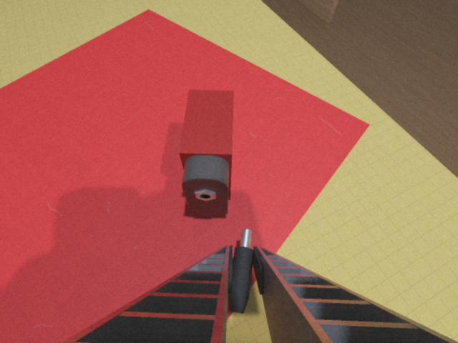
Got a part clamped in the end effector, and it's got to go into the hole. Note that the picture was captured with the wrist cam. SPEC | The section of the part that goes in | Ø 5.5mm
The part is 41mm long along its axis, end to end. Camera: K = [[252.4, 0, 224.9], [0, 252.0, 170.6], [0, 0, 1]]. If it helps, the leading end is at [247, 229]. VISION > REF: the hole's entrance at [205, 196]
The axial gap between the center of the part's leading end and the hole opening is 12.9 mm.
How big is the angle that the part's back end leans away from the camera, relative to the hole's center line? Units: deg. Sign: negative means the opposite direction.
0
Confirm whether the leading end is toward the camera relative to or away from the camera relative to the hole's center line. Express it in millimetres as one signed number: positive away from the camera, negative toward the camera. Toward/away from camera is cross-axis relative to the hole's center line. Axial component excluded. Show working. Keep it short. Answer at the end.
Leading end at [247, 229], hole at [205, 196]
Gap along the axis ≈ 12.9 mm
Pushed straight in, it lands at [246, 207]
Its miss has a component of 9.8 px away from the camera
Scale that way ≈ 0.72 px/mm
Offset = 9.8 / 0.72 = 13.6 mm
Final answer: 13.6
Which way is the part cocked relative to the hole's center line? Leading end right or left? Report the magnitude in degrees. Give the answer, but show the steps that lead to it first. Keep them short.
Leading end at [247, 229]
30 mm back along its center line: [239, 287]
If it were straight, that would be at [247, 288]
The difference has a component of 7.8 px left
At about 2.02 px/mm, that's 7.8 / 2.02 = 3.9 mm
Its back end leans asin(3.9 / 30) = 7° that way, so its leading end points right
Final answer: 7° right
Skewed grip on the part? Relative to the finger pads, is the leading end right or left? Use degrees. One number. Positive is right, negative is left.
7
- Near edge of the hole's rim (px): [204, 194]
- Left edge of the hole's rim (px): [199, 196]
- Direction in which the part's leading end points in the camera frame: [0.17, -0.85, 0.50]
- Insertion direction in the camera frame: [0.04, -0.86, 0.51]
